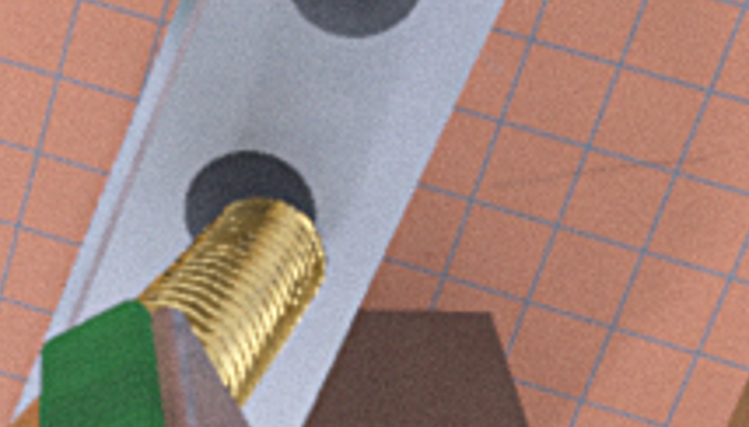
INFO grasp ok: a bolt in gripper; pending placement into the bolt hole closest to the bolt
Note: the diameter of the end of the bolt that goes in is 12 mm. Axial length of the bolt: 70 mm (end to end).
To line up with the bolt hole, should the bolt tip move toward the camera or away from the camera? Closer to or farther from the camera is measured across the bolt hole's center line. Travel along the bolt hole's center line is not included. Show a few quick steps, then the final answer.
Leading end at (267, 254), bolt hole at (249, 213)
Gap along the axis ≈ 1.6 mm
Pushed straight in, it lands at (267, 247)
Its miss has a component of 33.3 px away from the camera
Scale that way ≈ 9.64 px/mm
Offset = 33.3 / 9.64 = 3.5 mm
Answer: toward
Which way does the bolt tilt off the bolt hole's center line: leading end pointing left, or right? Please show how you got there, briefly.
Leading end at (267, 254)
10 mm back along its center line: (235, 292)
If it were straight, that would be at (265, 302)
The difference has a component of 29.8 px left
At about 11.44 px/mm, that's 29.8 / 11.44 = 2.6 mm
Its rear end leans asin(2.6 / 10) = 15° that way, so its leading end points right
Answer: right
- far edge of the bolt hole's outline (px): (245, 273)
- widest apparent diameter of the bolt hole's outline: 133 px
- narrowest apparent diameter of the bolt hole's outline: 122 px
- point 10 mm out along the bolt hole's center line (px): (245, 256)
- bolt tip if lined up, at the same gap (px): (248, 219)
